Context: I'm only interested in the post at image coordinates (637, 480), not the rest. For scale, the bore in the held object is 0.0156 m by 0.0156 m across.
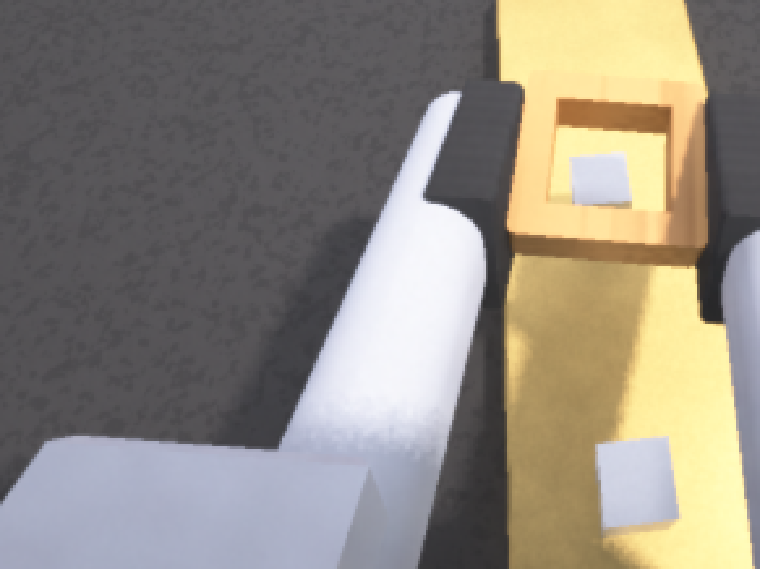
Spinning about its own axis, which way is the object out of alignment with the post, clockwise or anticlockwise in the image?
It's out clockwise.

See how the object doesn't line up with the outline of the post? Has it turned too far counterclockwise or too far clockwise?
clockwise

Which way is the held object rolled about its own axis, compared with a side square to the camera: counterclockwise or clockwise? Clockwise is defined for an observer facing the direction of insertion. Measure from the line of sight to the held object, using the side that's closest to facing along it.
counterclockwise

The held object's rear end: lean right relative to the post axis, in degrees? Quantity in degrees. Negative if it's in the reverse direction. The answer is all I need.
2.5

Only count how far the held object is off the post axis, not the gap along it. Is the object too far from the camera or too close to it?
Too far from the camera, by 34.1 mm.
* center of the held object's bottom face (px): (608, 178)
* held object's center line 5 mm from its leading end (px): (610, 161)
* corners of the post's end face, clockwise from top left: (596, 443), (668, 436), (680, 519), (604, 528)
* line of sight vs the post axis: 7.8 degrees
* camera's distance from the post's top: 9.4 cm

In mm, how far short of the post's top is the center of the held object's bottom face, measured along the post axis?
Hard to tell when looking along the axis: roughly 13 to 24 mm. A look from the side would help.
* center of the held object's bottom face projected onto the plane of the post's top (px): (606, 226)
